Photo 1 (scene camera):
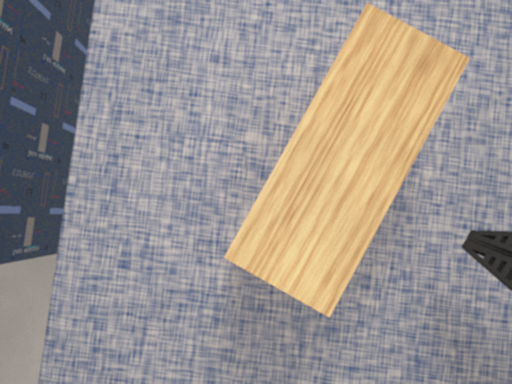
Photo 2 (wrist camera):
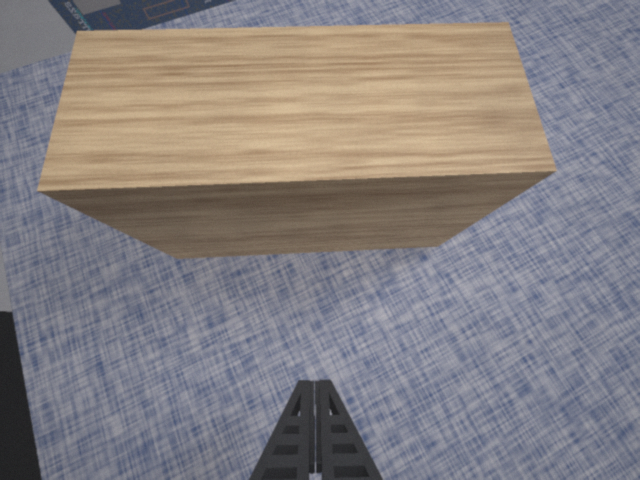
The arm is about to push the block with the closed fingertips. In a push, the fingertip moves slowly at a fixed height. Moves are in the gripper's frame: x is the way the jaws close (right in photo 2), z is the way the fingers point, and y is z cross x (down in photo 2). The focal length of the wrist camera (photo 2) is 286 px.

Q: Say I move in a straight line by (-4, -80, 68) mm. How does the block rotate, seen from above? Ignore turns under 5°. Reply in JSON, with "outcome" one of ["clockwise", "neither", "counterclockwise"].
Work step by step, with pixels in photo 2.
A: The push goes from (314, 384) to (303, 138).
In photo 2, it goes mostly up.
The center of mass is at (305, 167).
The push's line passes through the center of mass.
Pushing up, through the center of mass, slides it with almost no turn.
Answer: {"outcome": "neither"}
